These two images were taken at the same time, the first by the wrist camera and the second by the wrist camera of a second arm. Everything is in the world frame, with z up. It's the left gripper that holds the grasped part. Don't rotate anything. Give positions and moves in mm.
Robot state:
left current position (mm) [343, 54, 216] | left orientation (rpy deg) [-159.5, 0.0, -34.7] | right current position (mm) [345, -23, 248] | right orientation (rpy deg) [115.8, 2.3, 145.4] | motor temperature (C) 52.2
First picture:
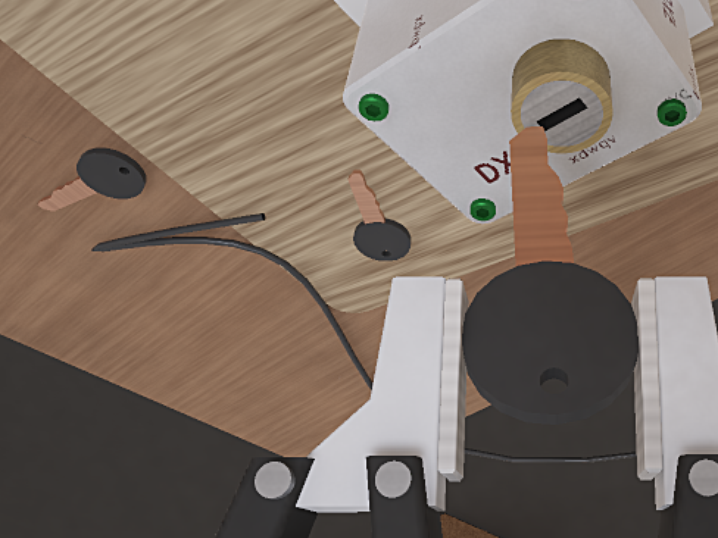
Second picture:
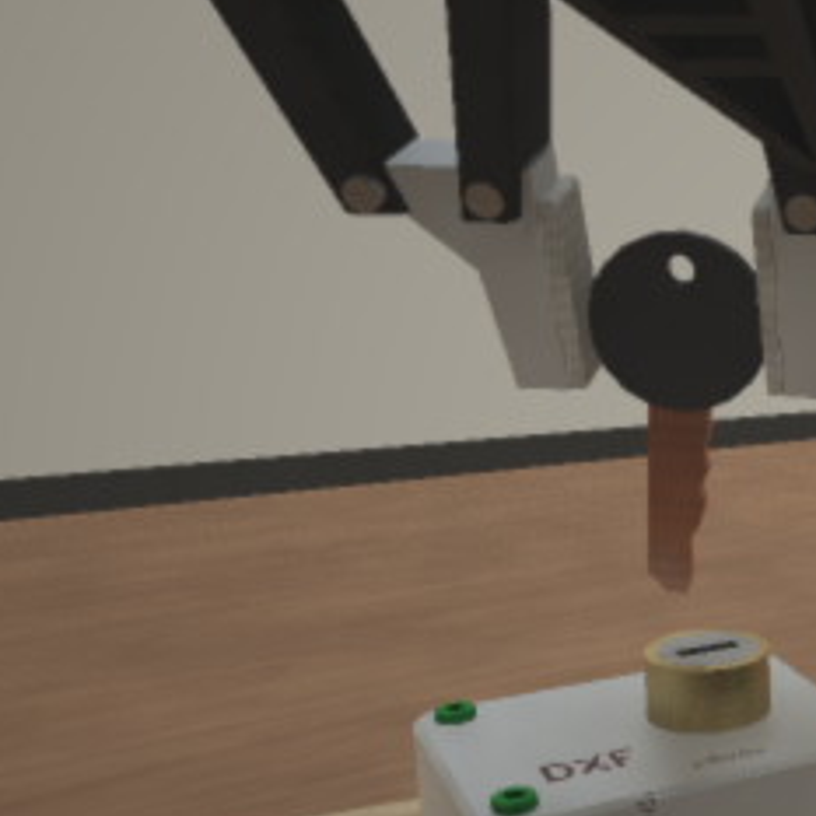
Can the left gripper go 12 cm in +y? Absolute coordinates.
[343, 174, 216]
